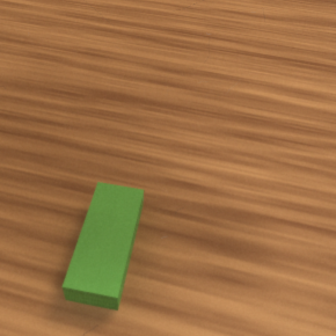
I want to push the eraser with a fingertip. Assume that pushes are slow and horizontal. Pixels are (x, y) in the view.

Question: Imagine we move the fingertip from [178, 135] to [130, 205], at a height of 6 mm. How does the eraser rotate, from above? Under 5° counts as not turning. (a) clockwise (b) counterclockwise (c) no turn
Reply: c
